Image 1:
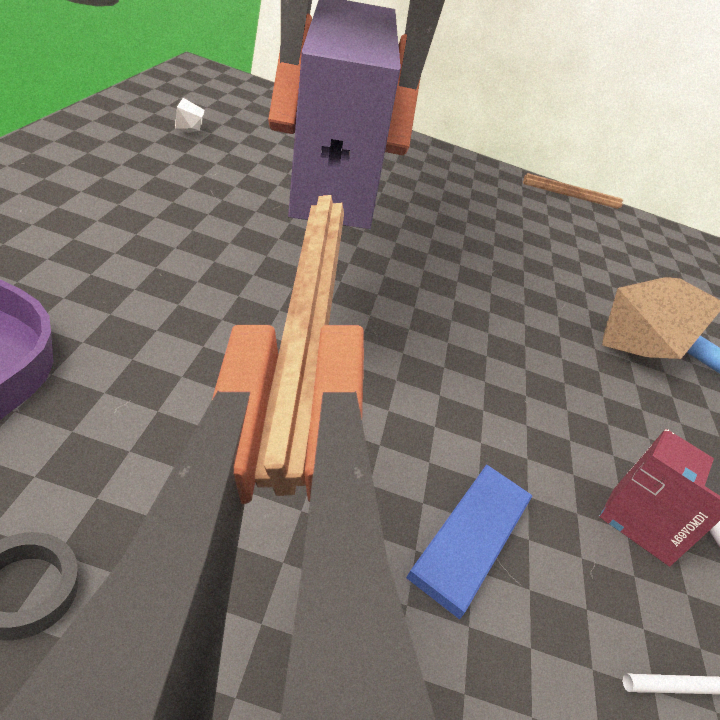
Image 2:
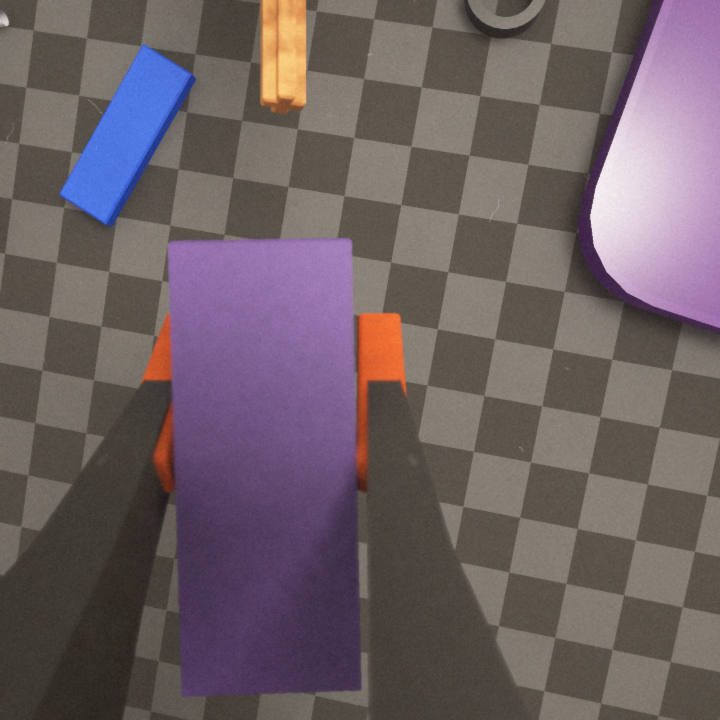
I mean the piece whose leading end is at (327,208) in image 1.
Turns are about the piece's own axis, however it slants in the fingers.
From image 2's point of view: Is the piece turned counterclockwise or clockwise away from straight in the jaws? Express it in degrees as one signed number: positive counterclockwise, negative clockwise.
-7
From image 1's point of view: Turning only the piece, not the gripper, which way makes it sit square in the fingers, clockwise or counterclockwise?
Clockwise
